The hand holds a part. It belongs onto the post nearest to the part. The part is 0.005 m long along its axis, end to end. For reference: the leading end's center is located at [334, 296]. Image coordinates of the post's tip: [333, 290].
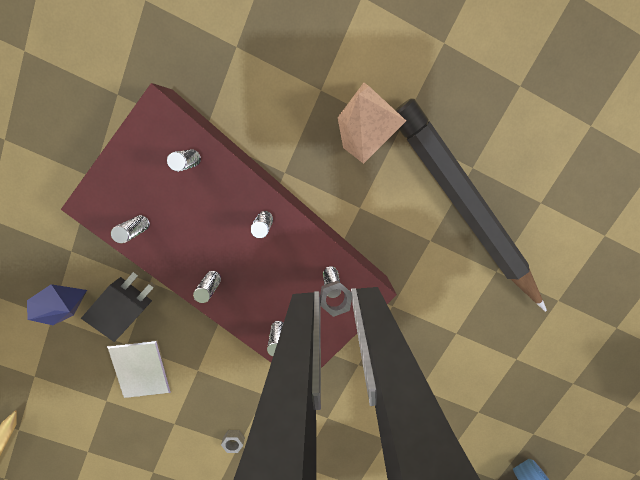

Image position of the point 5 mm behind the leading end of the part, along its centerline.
[336, 299]
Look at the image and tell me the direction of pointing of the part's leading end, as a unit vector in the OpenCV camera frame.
[-0.10, -0.04, 0.99]
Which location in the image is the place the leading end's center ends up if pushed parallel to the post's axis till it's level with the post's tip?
[333, 291]
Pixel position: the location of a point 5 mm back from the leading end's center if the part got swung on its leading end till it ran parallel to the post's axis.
[335, 303]
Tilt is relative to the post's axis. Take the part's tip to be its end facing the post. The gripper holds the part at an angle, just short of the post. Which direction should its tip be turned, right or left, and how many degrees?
Right, 6 degrees
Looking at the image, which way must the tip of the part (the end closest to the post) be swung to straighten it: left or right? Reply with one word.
right
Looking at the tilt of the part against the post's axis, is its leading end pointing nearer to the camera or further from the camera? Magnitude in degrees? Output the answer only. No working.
13° further
